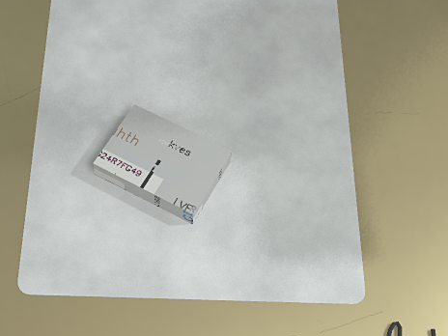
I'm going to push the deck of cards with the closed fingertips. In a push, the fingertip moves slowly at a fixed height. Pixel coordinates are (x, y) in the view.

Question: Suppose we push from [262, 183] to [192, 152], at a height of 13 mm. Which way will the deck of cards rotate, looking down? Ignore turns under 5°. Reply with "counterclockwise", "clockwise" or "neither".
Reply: counterclockwise

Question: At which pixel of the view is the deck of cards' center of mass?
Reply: [162, 162]

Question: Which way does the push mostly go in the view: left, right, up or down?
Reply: left
